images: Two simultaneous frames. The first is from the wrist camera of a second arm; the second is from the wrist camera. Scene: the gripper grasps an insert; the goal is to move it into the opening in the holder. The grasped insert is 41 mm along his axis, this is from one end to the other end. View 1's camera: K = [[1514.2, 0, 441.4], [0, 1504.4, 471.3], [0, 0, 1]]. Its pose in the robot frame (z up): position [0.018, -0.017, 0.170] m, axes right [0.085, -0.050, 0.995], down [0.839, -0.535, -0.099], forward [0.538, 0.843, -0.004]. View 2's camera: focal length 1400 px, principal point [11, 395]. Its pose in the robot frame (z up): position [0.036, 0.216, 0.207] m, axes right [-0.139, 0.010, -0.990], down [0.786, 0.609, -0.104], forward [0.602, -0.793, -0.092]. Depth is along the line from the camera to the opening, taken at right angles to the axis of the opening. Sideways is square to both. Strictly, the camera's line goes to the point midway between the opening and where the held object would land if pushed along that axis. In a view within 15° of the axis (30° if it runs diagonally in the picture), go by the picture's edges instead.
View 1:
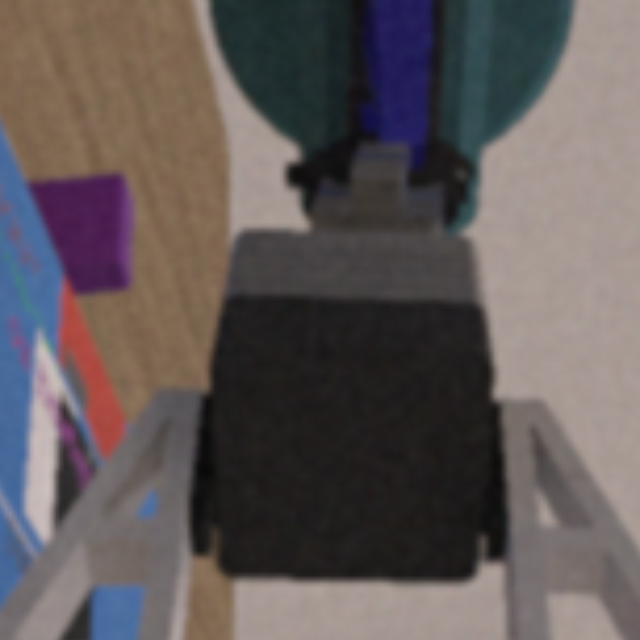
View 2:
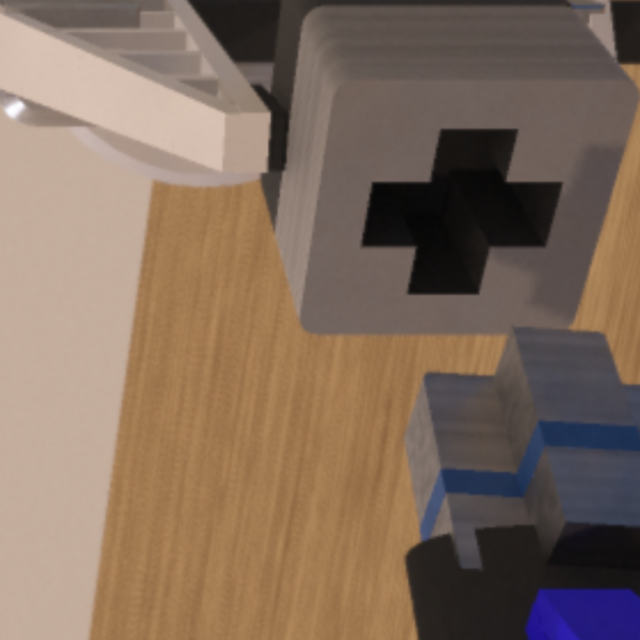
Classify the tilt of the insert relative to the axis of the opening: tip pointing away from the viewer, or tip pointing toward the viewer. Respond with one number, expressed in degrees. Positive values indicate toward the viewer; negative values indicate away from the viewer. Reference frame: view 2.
4
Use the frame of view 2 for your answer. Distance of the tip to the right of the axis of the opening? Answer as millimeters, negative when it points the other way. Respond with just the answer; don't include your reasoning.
-1.8
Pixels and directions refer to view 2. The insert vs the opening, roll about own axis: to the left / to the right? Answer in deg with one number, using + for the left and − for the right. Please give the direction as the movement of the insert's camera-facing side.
-1
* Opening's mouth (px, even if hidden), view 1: [353, 341]
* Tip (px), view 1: [374, 239]
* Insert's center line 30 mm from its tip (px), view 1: [388, 176]
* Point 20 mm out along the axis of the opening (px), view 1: [356, 257]
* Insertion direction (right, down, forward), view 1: [0.04, 0.54, -0.84]
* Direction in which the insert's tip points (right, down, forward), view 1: [-0.02, 0.42, -0.91]
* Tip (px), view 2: [524, 407]
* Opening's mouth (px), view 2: [460, 215]
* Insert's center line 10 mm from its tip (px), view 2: [554, 523]
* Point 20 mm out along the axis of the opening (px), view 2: [532, 360]
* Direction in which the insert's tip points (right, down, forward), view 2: [0.07, -0.70, 0.71]
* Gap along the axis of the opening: 25.2 mm
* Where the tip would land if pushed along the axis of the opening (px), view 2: [434, 215]
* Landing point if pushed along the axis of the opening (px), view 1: [374, 342]
